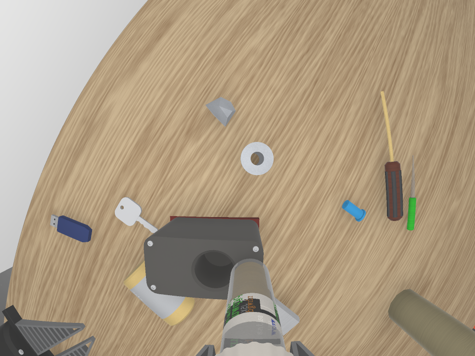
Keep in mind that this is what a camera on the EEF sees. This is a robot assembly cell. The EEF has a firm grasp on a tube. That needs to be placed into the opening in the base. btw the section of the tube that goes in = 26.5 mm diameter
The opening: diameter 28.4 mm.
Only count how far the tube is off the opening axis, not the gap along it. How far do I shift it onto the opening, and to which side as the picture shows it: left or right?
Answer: 24.9 mm to the left
